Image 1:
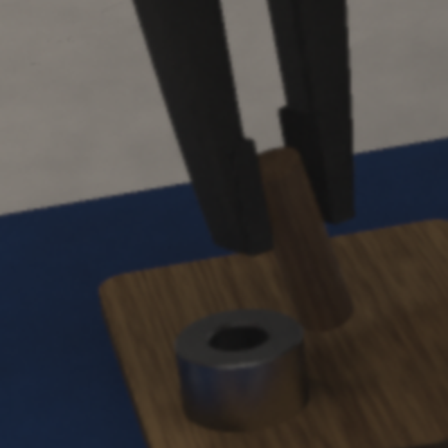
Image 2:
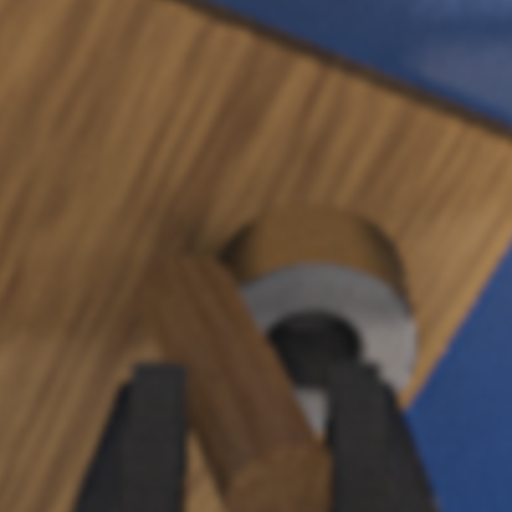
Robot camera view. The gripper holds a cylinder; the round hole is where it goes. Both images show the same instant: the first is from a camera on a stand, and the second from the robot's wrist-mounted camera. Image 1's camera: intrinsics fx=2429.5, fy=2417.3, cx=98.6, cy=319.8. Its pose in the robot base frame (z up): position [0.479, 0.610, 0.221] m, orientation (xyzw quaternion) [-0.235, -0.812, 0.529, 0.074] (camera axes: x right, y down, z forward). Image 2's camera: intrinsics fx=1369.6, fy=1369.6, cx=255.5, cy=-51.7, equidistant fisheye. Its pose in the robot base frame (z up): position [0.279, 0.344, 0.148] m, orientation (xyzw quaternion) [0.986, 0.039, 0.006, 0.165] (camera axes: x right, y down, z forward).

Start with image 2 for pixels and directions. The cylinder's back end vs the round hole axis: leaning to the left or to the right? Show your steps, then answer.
Leading end at (188, 297)
30 mm back along its center line: (267, 463)
If it were straight, that would be at (174, 482)
The difference has a component of 93.5 px to the right
At about 11.37 px/mm, that's 93.5 / 11.37 = 8.2 mm
Its back end leans asin(8.2 / 30) = 16° that way, so its leading end points to the left
Answer: right
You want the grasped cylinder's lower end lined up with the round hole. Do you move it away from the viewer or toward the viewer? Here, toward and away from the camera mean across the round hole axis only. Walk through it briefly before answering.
Image 2: leading end at (188, 297), round hole at (312, 354)
Image 1: leading end at (326, 314), round hole at (238, 336)
Let g be the gap along the axis, d the offset away from image 2's camera, and s the offset to the right in image 2
s ≈ -13.5 mm
In image 2 it looks -6.8 mm out along the axis: 0.59 g + 0.81 d + 0.06 s = -6.8
In image 1 it looks 2.2 mm out along the axis: 0.9 g + 0.38 d - 0.23 s = 2.2
Solving: g = 3.1 mm, d = -9.6 mm
Answer: away
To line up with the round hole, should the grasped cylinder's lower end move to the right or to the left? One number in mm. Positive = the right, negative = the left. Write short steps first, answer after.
Leading end at (188, 297), round hole at (312, 354)
Gap along the axis ≈ 2.9 mm
Pushed straight in, it lands at (189, 283)
Its miss has a component of 122.8 px to the left
Scale that way ≈ 9.1 px/mm
Offset = 122.8 / 9.1 = 13.5 mm
Answer: 13.5
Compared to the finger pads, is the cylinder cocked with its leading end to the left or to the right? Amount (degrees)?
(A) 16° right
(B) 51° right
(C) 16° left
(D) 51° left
C
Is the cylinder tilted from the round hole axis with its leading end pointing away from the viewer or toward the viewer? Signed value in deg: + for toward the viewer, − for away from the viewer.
-3
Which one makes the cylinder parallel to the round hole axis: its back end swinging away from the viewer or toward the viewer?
away
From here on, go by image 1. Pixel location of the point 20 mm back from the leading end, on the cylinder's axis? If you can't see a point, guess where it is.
(295, 229)
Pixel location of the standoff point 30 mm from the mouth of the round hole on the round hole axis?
(220, 187)
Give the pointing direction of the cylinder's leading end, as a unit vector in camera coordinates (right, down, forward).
[0.33, 0.76, 0.56]
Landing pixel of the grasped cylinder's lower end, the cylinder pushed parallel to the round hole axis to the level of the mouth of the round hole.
(328, 328)
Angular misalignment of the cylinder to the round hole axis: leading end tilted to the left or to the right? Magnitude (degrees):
right, 12°
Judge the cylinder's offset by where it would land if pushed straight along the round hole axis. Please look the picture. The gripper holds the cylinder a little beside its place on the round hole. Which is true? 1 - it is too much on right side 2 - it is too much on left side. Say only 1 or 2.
1
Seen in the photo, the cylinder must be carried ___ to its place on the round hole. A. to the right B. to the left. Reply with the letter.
B
